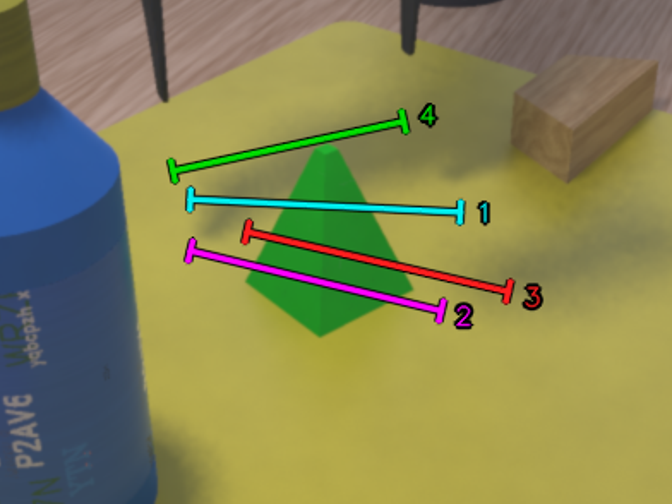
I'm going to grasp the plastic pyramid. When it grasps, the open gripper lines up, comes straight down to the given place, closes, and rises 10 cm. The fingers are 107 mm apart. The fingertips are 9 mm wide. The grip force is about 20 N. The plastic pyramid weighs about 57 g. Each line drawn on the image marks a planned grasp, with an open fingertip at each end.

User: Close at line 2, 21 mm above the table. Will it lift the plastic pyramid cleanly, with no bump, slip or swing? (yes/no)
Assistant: no
